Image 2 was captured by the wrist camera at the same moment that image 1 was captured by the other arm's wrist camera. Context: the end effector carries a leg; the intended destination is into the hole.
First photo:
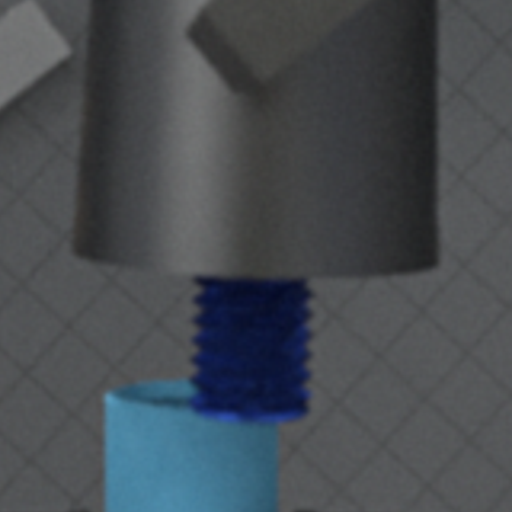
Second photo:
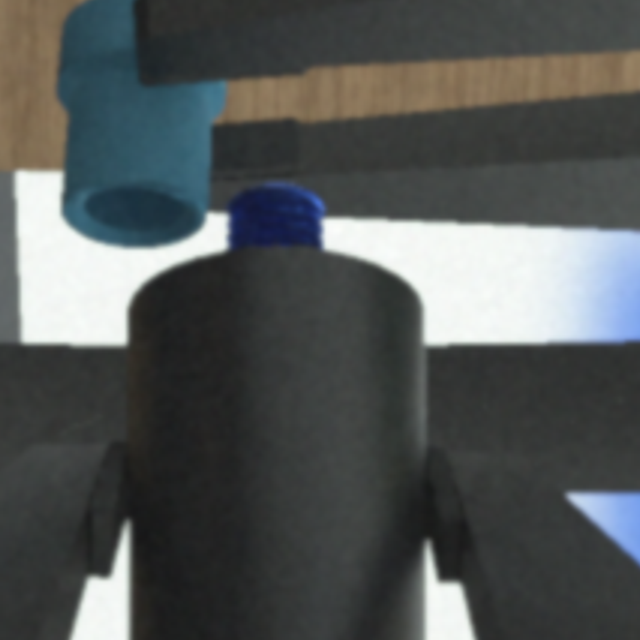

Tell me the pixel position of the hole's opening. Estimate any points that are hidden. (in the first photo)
[192, 393]

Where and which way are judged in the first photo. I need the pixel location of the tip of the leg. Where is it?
[249, 412]

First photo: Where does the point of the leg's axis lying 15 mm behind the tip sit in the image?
[255, 223]

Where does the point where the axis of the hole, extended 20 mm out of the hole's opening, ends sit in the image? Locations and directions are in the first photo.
[192, 165]

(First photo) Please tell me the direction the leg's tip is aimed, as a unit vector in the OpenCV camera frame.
[-0.03, 1.00, 0.09]

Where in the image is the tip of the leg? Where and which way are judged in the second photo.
[274, 206]

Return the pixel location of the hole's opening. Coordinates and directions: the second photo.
[133, 217]

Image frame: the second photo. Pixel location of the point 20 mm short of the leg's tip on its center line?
[276, 390]

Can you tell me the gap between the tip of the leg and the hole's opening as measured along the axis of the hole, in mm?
1

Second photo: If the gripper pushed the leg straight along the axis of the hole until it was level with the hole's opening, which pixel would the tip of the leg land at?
[275, 198]

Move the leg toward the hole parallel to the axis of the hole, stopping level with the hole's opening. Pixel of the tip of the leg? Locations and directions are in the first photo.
[249, 424]

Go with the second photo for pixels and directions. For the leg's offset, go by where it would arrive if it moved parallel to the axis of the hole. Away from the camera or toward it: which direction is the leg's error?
Toward the camera.

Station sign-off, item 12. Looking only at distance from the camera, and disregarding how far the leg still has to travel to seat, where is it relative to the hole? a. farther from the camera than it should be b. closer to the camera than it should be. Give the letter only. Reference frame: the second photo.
b

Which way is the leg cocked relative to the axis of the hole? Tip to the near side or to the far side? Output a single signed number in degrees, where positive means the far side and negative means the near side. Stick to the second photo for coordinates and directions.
2

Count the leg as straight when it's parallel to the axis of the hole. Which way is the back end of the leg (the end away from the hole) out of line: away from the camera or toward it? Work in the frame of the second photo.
Toward it

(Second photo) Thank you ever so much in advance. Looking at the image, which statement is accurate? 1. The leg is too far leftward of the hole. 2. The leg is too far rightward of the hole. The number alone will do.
2

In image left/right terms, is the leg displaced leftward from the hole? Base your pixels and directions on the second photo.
No

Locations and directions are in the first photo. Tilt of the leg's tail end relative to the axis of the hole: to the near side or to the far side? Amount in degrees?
1 degree to the near side
